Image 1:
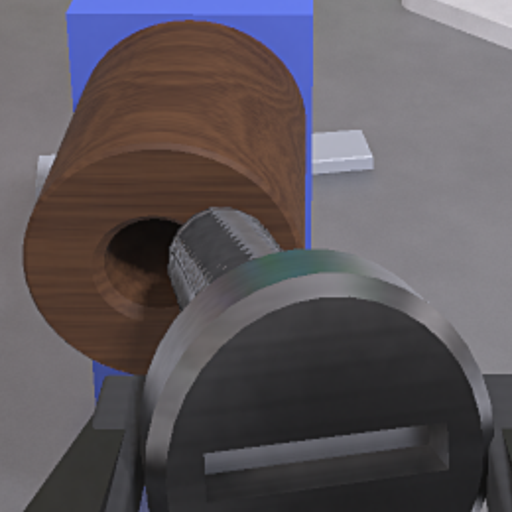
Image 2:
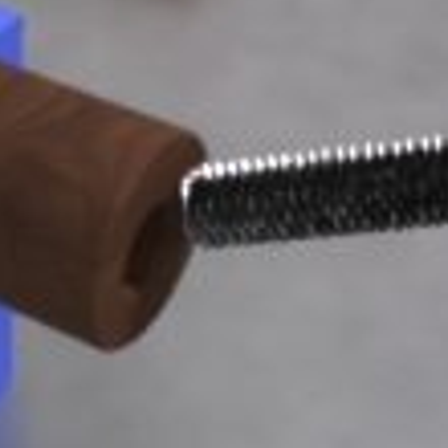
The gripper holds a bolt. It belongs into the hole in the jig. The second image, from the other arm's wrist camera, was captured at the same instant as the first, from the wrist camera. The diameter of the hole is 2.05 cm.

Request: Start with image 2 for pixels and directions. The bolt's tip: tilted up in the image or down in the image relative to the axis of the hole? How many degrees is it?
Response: Down, 25°
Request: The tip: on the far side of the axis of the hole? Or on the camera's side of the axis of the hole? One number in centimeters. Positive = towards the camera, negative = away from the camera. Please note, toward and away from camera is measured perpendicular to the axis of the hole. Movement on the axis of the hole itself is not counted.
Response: -0.64
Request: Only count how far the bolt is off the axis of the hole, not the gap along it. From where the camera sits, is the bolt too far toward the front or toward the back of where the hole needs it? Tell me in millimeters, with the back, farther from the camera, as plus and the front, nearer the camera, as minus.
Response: +6.4 mm
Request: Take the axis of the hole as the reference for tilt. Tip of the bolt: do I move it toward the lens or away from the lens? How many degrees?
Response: Toward the lens, 5°
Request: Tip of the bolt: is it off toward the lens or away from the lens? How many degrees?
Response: Away from the lens, 5°
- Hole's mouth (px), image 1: [155, 270]
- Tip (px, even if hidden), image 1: [220, 258]
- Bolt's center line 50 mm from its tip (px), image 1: [264, 340]
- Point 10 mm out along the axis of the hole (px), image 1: [148, 304]
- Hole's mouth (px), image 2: [150, 248]
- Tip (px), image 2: [196, 207]
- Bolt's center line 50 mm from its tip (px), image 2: [406, 185]
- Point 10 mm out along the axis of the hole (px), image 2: [189, 264]
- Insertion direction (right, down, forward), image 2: [-0.83, -0.33, 0.45]
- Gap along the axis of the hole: 0.41 cm
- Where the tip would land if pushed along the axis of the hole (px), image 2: [180, 201]
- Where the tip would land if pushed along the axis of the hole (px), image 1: [222, 245]
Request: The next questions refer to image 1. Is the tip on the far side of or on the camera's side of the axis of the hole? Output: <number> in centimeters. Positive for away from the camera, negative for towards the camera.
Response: -0.78
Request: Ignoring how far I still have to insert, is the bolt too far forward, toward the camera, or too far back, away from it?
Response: It's too far forward.
